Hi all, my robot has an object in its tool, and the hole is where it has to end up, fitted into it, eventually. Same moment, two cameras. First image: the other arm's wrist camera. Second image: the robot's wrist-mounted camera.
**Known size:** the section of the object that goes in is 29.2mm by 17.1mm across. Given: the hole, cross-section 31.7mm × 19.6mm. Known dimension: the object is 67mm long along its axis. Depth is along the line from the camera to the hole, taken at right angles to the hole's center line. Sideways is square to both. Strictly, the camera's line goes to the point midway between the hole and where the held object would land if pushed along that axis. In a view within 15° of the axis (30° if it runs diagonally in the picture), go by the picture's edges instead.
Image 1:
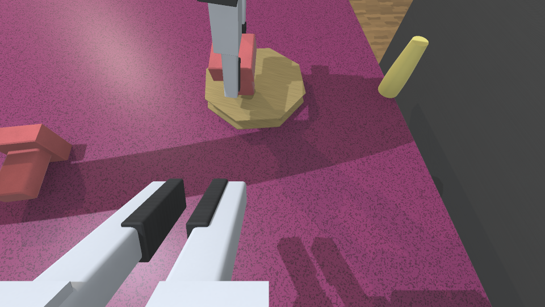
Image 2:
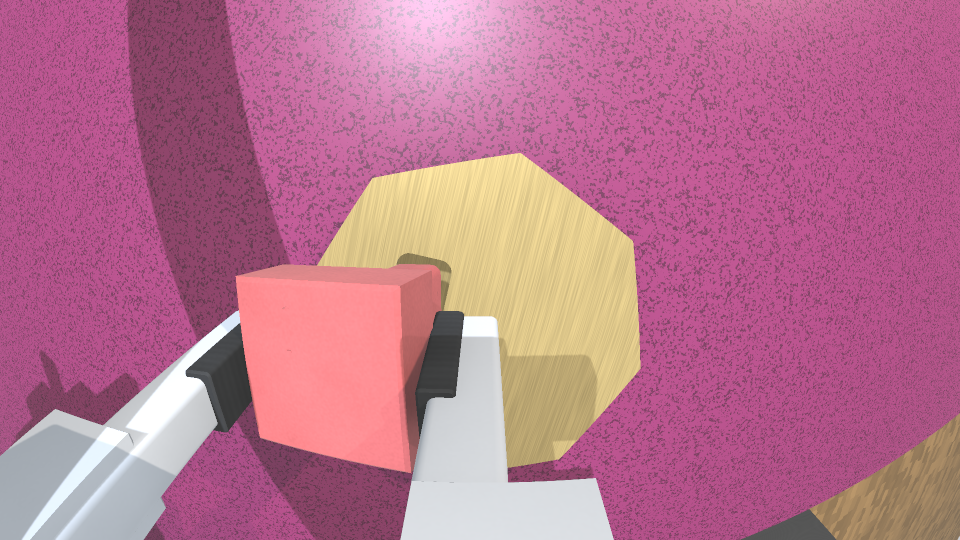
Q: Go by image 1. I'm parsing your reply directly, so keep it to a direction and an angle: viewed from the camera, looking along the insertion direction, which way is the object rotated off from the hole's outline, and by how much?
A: counterclockwise 13.6°
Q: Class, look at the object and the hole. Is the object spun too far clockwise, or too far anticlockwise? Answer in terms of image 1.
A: anticlockwise
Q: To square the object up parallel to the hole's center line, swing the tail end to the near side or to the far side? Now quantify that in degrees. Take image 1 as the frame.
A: far side, 11.6°
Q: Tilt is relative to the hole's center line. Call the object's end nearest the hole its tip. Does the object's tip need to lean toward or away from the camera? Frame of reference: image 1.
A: It needs to lean toward the camera.
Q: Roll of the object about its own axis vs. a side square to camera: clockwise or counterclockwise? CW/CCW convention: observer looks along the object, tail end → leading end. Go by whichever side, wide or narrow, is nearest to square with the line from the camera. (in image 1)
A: clockwise
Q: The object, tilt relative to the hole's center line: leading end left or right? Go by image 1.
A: right
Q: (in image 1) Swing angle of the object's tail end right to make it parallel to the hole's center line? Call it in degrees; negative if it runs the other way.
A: 5.5
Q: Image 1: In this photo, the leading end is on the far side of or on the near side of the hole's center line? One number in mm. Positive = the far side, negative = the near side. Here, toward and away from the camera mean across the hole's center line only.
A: 0.6
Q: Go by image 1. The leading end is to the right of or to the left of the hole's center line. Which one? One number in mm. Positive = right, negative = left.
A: 1.2
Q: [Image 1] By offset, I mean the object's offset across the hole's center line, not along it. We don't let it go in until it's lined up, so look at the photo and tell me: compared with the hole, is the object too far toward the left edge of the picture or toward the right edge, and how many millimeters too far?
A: Toward the right edge, 1.2 mm
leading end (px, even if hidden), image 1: [242, 89]
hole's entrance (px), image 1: [242, 91]
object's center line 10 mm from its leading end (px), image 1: [241, 84]
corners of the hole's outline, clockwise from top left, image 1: [232, 83], [256, 89], [251, 100], [226, 94]
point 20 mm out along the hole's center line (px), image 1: [240, 79]
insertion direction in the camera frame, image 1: [-0.03, 0.48, 0.88]
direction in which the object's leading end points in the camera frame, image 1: [0.04, 0.29, 0.96]
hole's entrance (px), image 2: [417, 299]
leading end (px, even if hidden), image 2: [418, 305]
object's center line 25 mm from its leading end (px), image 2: [390, 324]
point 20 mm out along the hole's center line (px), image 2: [409, 317]
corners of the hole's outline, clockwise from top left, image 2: [399, 250], [454, 263], [435, 346], [383, 333]
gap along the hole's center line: 3.4 mm
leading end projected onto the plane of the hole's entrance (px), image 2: [419, 302]
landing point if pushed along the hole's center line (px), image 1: [242, 91]
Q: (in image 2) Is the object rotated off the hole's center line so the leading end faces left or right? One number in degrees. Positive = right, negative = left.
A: 12.6
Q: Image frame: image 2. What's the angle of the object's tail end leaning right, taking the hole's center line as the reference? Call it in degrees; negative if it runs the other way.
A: -12.6
